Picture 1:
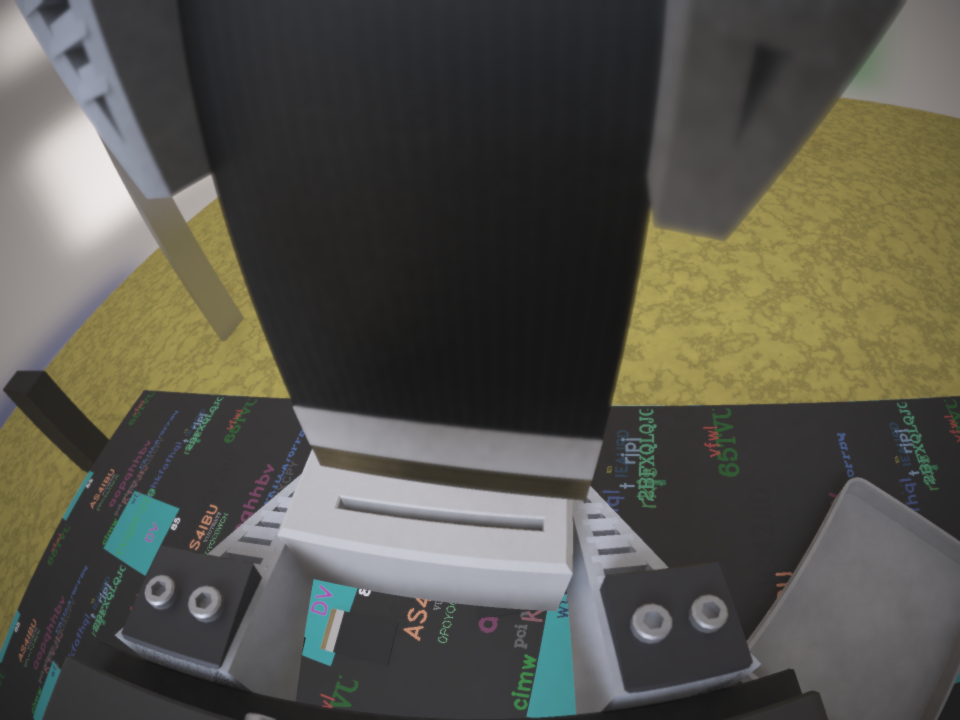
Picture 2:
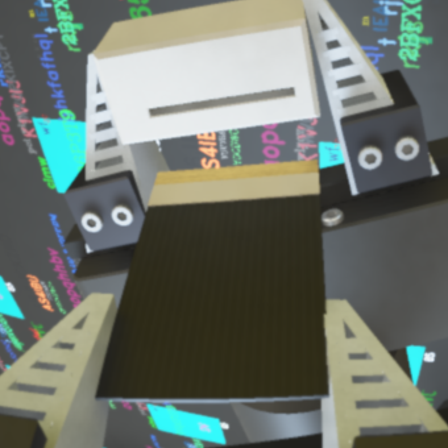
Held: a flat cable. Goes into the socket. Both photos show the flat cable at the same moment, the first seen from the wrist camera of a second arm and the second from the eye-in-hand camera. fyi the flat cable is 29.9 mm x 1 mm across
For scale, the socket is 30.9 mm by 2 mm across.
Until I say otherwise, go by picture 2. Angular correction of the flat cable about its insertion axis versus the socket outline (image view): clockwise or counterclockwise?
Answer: counterclockwise

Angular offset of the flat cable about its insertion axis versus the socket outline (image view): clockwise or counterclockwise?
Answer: clockwise

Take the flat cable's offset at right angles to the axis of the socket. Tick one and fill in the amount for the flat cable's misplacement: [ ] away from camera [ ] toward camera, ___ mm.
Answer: Away from camera, 3.7 mm

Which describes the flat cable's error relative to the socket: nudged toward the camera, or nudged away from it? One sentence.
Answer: It's nudged away from the camera.

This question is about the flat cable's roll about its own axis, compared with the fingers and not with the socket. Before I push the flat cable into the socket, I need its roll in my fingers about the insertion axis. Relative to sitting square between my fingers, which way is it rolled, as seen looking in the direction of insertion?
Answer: Counterclockwise

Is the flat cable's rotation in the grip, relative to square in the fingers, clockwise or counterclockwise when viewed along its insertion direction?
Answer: Counterclockwise

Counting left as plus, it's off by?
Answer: -4.9 mm

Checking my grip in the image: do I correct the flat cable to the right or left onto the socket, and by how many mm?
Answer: Left, 4.9 mm

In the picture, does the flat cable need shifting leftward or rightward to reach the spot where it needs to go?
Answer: It needs shifting leftward.
